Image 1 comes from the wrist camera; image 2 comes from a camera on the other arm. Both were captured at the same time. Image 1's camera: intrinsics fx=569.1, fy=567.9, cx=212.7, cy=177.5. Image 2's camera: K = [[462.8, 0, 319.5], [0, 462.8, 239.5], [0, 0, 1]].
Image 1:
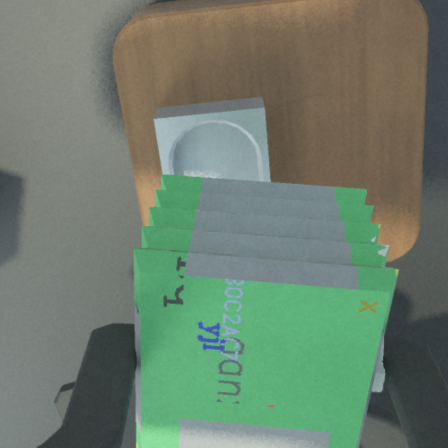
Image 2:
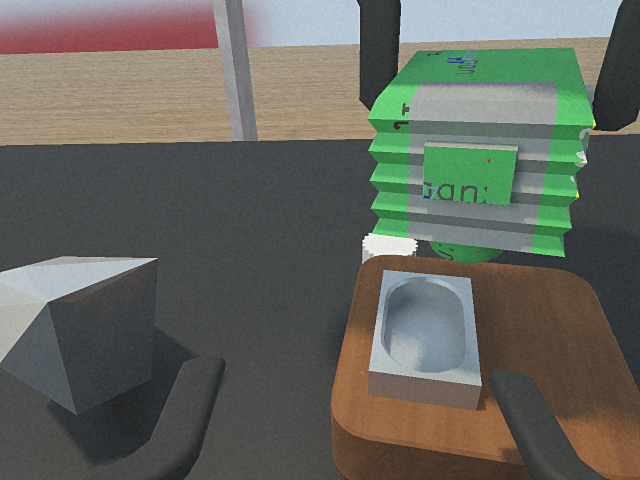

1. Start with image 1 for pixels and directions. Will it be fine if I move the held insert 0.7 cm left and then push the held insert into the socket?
Not yet. Swing the held insert's tail end 3° right, pivoting on its leading end. Twist it 9° counterclockwise, as seen from its tail end. Then make that move, and guide it straight in.
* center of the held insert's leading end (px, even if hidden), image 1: [254, 254]
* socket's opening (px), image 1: [218, 191]
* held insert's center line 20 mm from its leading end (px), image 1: [253, 329]
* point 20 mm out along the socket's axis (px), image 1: [217, 237]
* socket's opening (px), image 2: [425, 319]
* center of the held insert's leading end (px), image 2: [469, 225]
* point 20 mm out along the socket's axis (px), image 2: [433, 251]
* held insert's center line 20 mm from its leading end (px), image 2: [478, 133]
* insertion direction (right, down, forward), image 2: [0.04, 0.83, 0.55]
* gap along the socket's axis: 2.7 cm
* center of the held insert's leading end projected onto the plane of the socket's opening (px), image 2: [453, 322]
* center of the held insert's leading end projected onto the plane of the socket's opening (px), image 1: [248, 188]
